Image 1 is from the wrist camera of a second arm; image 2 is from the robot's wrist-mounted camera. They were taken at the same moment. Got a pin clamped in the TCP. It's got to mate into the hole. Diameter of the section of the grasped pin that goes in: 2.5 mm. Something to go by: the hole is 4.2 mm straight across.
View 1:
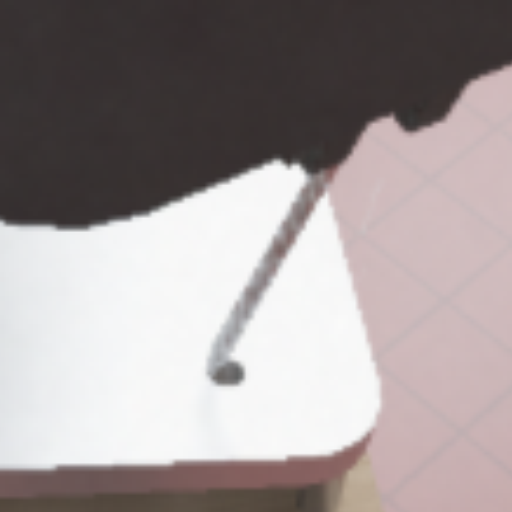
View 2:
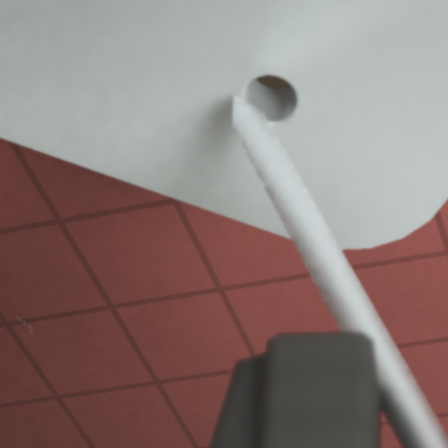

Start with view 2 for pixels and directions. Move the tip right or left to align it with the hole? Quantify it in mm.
Right, 3 mm
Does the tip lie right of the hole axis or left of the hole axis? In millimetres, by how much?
Left, 3 mm
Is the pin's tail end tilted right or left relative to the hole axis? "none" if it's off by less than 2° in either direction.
Right
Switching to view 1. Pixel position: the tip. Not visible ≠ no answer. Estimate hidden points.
(205, 377)
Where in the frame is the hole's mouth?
(226, 372)
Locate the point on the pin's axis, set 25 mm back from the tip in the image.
(302, 207)
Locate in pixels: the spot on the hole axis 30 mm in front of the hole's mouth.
(258, 184)
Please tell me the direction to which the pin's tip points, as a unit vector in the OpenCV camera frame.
[-0.35, 0.78, 0.51]
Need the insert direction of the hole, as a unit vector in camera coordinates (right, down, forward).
[-0.02, 0.73, 0.68]
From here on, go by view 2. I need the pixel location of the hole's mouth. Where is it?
(270, 100)
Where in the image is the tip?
(235, 97)
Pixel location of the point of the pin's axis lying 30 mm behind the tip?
(366, 337)
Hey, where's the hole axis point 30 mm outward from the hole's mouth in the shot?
(223, 358)
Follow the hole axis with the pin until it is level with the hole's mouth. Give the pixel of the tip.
(235, 96)
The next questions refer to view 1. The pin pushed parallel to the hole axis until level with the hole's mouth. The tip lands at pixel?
(205, 378)
